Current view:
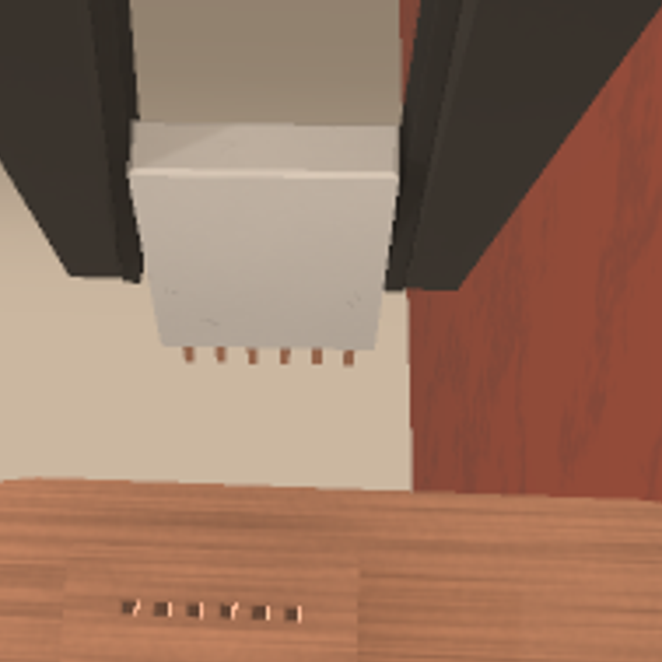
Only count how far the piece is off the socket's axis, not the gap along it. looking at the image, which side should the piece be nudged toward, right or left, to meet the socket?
left

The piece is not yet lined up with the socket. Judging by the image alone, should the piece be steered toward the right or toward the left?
Toward the left

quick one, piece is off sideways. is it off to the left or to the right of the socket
to the right

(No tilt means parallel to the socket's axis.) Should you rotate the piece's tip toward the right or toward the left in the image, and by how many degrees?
Toward the left, 2°

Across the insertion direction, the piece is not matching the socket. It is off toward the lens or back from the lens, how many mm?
Back from the lens, 20.8 mm.

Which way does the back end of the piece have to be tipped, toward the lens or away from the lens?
Away from the lens
